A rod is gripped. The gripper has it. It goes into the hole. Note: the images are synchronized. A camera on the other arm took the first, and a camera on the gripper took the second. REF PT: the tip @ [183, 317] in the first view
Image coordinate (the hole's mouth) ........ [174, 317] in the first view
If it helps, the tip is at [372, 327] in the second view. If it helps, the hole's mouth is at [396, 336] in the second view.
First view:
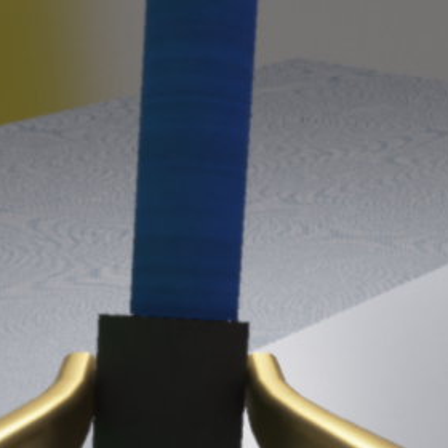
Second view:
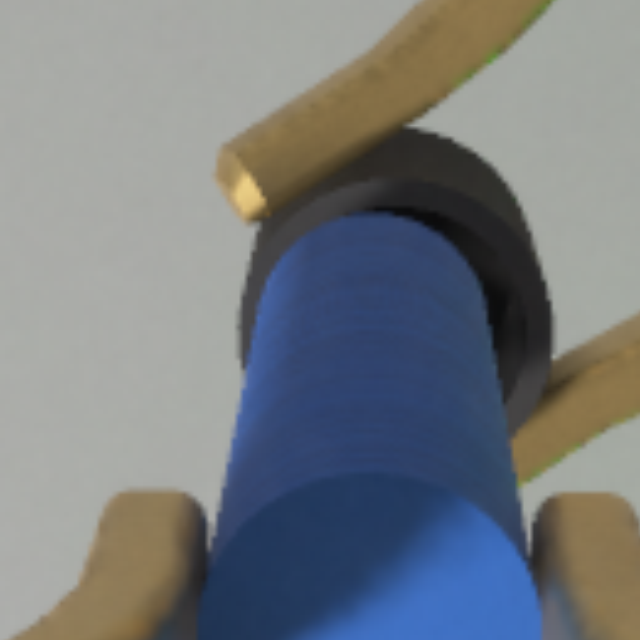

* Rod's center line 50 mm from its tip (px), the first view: [199, 36]
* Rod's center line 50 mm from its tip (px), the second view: [371, 483]
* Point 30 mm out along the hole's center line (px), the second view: [399, 422]
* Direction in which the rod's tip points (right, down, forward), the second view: [-0.03, -0.30, 0.95]
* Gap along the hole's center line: 0.2 mm
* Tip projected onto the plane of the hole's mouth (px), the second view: [372, 327]
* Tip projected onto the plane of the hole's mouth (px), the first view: [183, 318]
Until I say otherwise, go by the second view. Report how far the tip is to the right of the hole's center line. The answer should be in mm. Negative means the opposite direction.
-2.0
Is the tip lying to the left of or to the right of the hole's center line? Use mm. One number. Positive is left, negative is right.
2.0
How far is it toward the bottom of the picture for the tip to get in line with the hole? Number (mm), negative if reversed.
0.8
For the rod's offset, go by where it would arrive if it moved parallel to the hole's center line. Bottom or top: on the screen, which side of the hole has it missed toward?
top
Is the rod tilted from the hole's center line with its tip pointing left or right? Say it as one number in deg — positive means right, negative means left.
0
